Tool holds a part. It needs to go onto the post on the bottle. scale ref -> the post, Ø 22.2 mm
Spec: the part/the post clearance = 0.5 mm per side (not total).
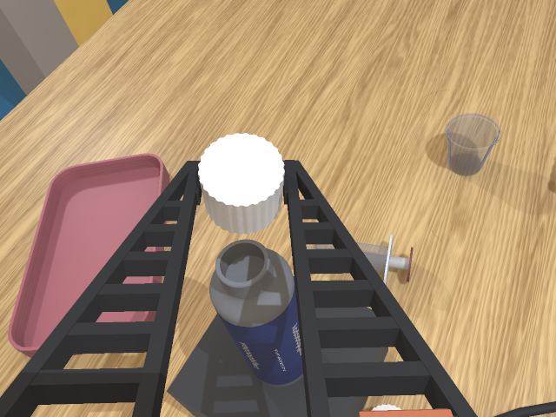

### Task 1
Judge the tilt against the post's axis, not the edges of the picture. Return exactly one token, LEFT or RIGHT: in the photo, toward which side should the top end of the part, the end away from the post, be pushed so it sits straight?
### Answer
LEFT

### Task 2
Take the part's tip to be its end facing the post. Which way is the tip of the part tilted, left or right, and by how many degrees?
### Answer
Left, 6 degrees

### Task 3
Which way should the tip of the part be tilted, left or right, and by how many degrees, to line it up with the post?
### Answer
Right, 6 degrees

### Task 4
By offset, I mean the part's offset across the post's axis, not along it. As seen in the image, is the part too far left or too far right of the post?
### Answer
Too far right

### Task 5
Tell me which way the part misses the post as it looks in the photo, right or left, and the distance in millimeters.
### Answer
Right, 8.7 millimeters

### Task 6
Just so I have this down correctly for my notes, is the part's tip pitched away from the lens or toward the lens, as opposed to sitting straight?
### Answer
Away

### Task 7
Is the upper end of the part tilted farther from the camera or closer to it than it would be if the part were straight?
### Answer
closer

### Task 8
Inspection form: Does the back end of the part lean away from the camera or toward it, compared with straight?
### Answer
The back end leans 13° toward the camera.

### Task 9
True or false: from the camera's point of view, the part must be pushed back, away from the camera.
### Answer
False

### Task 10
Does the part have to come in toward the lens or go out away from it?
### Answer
in

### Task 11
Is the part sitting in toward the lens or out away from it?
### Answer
out
